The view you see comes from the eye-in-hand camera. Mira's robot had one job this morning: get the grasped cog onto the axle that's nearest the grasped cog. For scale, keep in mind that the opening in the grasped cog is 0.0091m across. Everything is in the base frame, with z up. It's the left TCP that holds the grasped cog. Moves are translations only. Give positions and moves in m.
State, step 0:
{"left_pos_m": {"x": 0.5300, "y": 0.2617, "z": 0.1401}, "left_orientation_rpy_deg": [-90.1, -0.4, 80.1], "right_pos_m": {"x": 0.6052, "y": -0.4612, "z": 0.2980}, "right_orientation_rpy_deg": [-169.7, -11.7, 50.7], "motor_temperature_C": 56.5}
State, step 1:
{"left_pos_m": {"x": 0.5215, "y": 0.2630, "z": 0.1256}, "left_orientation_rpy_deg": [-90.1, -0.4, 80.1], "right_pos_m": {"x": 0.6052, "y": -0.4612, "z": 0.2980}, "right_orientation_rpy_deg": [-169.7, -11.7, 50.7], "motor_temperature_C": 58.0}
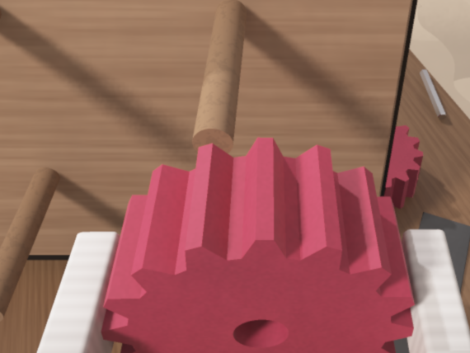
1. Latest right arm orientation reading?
[-169.7, -11.7, 50.7]
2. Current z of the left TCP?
0.1256
